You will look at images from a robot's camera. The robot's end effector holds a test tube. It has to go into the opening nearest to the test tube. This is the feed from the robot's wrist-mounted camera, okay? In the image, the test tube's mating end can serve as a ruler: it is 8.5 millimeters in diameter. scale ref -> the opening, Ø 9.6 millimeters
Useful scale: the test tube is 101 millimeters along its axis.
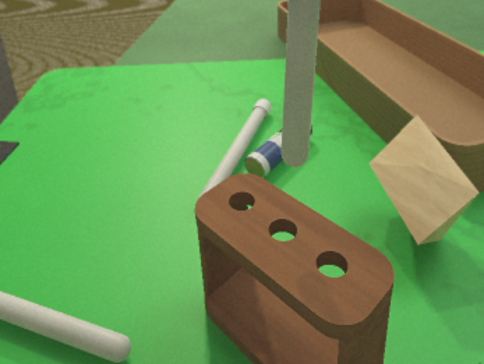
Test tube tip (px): (294, 163)
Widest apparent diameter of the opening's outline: 29 px
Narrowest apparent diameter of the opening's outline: 22 px
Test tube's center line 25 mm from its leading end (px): (298, 93)
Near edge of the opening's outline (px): (282, 241)
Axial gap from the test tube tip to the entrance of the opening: 0.027 m
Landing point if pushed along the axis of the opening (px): (294, 229)
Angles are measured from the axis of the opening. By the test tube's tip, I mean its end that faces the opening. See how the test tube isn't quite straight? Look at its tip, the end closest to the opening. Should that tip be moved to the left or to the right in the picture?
Right
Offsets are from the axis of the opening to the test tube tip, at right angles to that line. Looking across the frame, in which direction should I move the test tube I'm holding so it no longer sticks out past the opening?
To the left.
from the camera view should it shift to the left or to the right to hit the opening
to the left
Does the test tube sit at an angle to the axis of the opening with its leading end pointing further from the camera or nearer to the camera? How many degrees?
Nearer, 1.2°
